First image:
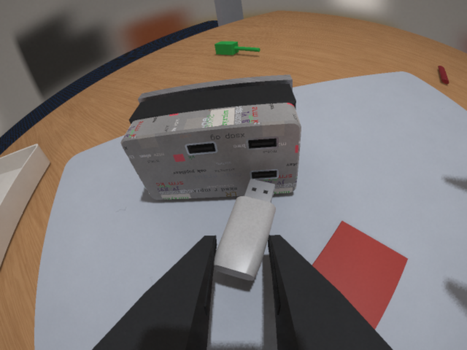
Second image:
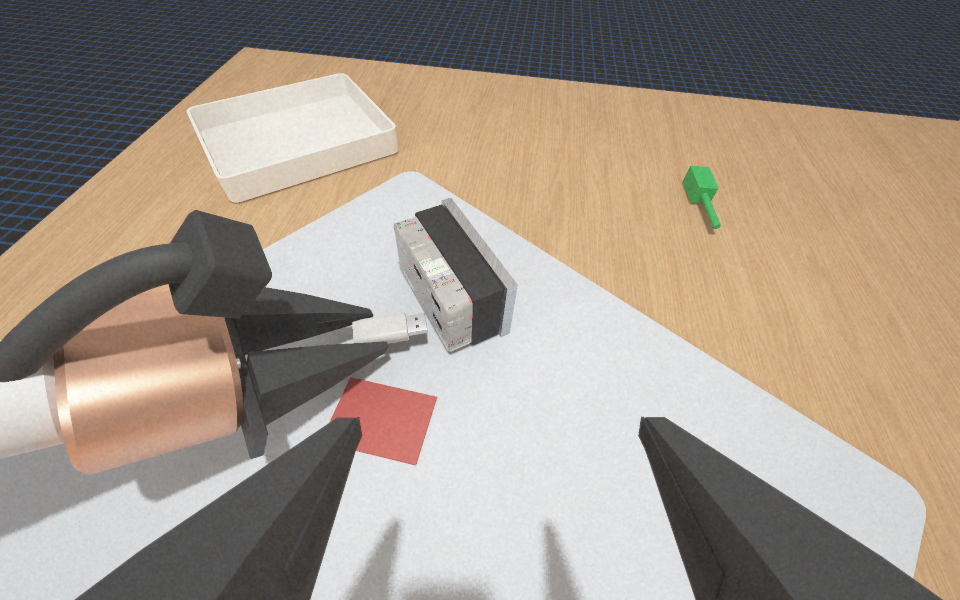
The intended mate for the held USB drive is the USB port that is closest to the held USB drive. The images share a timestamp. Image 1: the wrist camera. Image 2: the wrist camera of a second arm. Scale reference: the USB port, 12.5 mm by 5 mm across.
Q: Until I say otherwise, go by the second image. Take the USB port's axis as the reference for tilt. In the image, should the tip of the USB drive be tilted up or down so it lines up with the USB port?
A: up

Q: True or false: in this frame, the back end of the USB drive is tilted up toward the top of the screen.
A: True

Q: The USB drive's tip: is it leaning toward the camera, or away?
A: toward

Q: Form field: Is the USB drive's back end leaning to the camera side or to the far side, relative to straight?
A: The back end leans 11° to the far side.

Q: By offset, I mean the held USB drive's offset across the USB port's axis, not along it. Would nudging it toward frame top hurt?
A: Yes

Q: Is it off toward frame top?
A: Yes
